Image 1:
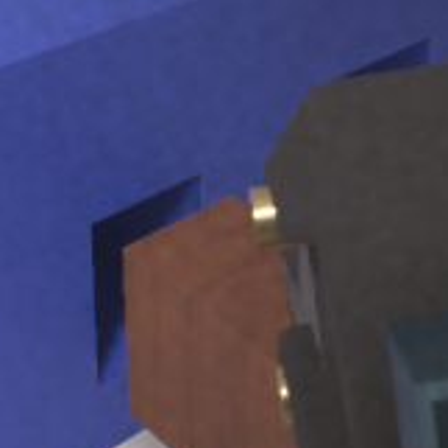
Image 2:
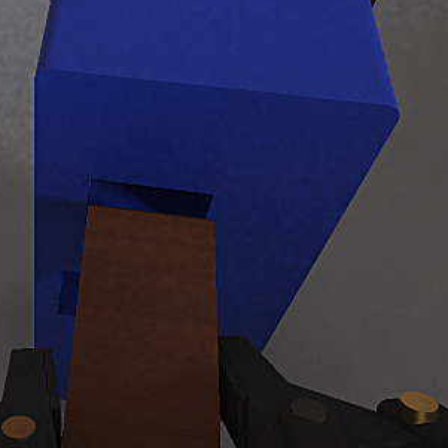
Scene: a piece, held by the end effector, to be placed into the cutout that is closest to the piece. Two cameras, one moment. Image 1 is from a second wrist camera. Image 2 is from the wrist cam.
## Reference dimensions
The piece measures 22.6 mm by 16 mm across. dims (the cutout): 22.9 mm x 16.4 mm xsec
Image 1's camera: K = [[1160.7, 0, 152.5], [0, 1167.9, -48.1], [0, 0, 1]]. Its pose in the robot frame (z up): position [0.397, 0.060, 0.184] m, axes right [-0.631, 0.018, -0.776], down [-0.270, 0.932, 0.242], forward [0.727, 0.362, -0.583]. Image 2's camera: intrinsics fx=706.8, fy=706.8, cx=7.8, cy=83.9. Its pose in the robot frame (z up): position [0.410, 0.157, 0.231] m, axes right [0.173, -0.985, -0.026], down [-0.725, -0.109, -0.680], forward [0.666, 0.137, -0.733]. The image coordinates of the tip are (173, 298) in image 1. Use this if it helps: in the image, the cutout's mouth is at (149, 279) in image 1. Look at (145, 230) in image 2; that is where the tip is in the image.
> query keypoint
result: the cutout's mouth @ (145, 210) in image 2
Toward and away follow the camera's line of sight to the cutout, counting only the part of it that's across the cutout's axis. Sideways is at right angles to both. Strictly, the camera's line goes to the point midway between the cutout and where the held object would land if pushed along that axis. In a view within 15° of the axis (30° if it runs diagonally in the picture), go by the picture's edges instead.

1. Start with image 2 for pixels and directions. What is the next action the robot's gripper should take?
It's lined up and straight, so slide it straight in.

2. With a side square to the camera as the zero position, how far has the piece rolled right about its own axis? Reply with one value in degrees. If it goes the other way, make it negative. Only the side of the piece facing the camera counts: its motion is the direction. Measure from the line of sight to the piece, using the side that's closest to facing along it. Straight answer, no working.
5.1
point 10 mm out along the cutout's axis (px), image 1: (204, 321)
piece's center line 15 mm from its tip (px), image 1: (262, 365)
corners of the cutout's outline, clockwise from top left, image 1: (90, 224), (199, 173), (200, 328), (97, 387)
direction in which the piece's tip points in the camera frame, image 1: [-0.63, -0.27, 0.73]
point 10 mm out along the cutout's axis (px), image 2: (143, 255)
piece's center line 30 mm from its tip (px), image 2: (138, 390)
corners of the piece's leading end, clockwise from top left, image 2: (94, 204), (206, 218), (193, 256), (90, 242)
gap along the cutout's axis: 5 mm
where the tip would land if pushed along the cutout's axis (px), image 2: (146, 210)
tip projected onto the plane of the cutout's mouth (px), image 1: (148, 279)

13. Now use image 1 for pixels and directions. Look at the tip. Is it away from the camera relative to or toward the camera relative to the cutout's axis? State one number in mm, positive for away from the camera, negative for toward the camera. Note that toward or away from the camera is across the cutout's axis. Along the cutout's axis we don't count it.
0
